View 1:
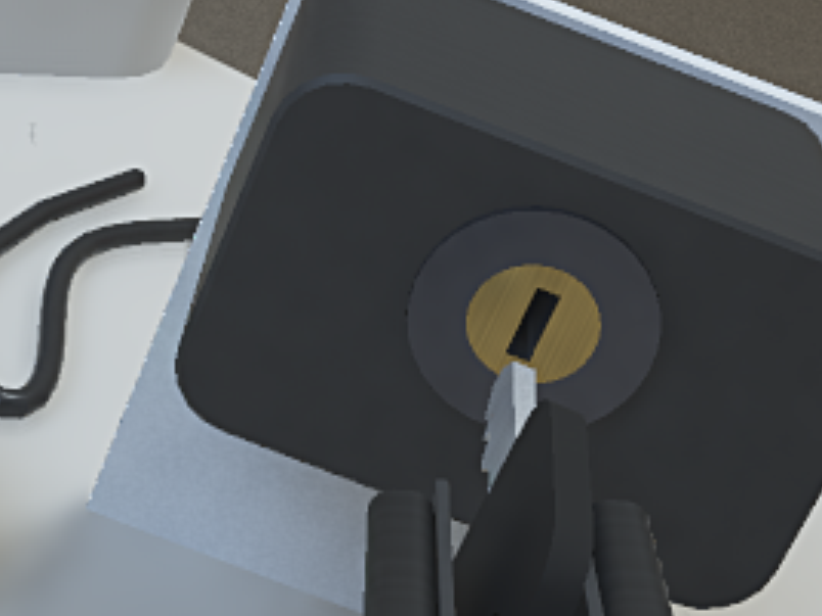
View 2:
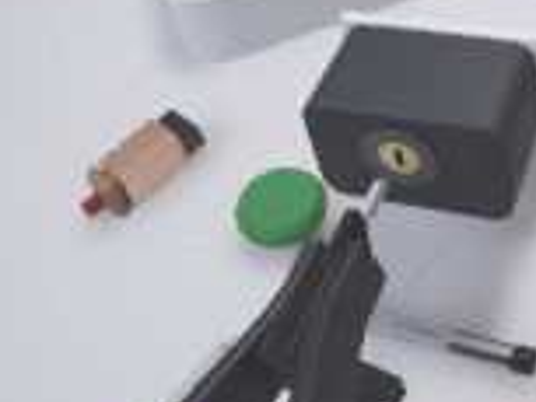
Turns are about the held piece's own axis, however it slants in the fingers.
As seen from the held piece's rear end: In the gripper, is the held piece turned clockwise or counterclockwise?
clockwise

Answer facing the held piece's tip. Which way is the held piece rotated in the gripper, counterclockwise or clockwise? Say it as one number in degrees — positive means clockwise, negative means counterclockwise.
-21

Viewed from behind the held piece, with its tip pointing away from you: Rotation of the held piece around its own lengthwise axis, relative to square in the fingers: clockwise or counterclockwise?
clockwise

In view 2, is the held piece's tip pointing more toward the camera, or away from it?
away

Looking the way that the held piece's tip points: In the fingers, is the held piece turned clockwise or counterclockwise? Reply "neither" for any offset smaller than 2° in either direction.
clockwise
